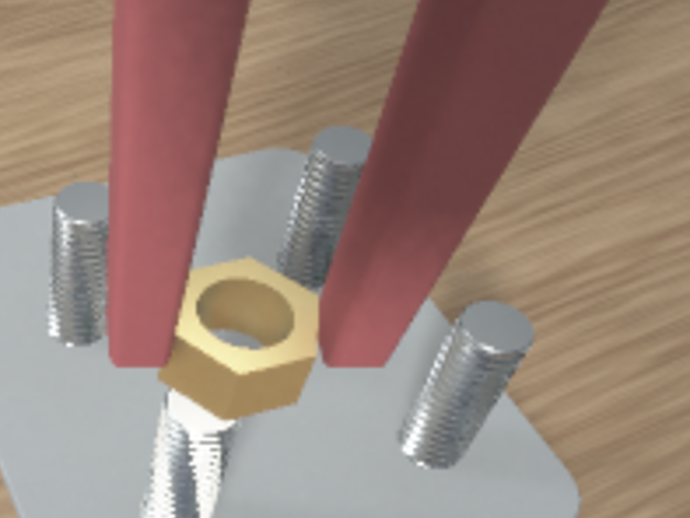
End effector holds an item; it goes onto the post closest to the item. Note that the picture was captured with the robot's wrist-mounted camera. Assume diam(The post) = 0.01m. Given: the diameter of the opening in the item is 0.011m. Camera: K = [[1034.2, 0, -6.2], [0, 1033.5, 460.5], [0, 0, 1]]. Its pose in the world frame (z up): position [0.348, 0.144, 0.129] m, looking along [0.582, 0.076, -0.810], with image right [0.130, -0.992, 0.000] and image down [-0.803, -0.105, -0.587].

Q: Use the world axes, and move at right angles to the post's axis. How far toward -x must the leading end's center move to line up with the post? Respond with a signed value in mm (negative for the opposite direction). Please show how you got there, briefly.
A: Move to the right ≈ -1.6 mm, along [-0.19, -0.98, 0.00]
Move away from the viewer ≈ 0.0 mm, along [0.98, -0.19, 0.00]
x: -1.6 × -0.19 + 0.0 × 0.98 = 0.3 mm
Answer: -0.3

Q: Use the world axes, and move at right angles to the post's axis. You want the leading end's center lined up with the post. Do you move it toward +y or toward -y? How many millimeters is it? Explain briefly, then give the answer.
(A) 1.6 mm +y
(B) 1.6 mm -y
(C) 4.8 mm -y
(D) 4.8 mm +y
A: Move to the right ≈ -1.6 mm, along [-0.19, -0.98, 0.00]
Move away from the viewer ≈ 0.0 mm, along [0.98, -0.19, 0.00]
y: -1.6 × -0.98 + 0.0 × -0.19 = 1.6 mm
Answer: A

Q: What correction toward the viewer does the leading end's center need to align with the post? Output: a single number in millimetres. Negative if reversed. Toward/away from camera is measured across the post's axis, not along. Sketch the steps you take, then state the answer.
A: Leading end at [228, 363], post at [203, 403]
Gap along the axis ≈ 8.1 mm
Pushed straight on, it lands at [216, 407]
Its miss has a component of 0.3 px toward the viewer
Scale that way ≈ 6.15 px/mm
Offset = 0.3 / 6.15 = 0.0 mm
Answer: 0.0

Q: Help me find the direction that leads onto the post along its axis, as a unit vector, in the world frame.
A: [0.00, 0.00, -1.00]

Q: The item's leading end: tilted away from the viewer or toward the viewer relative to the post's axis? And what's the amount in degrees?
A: 1 degree toward

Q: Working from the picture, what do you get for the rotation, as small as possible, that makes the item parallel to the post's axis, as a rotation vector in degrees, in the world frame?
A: [-2, -1, 0]

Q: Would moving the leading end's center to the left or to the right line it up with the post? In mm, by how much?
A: 1.6 mm left

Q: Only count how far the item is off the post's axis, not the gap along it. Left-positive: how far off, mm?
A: -1.6 mm
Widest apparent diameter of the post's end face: 78 px
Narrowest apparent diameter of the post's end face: 58 px
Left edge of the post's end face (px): [166, 394]
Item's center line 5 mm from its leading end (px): [238, 334]
